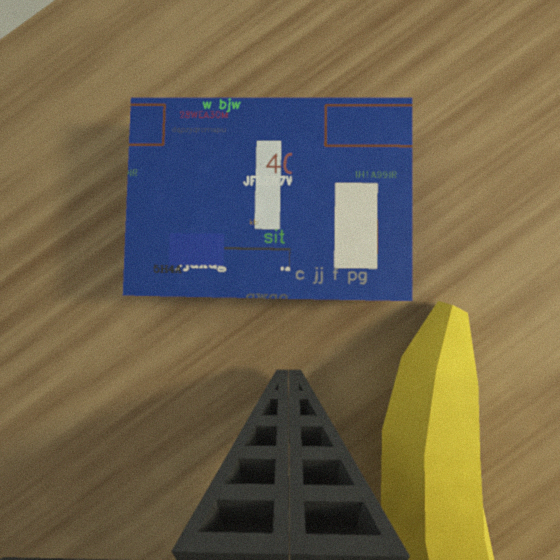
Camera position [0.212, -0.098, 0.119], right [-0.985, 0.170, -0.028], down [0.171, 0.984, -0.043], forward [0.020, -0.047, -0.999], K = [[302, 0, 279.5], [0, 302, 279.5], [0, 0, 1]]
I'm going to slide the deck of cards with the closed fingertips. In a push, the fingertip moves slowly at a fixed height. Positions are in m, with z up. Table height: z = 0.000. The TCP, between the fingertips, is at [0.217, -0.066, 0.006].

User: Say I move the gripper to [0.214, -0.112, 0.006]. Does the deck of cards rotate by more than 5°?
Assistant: No.

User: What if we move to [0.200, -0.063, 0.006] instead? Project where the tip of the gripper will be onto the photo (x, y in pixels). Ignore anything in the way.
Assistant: [335, 381]

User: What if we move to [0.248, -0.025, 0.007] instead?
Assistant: [225, 507]

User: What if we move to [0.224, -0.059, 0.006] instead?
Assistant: [272, 403]
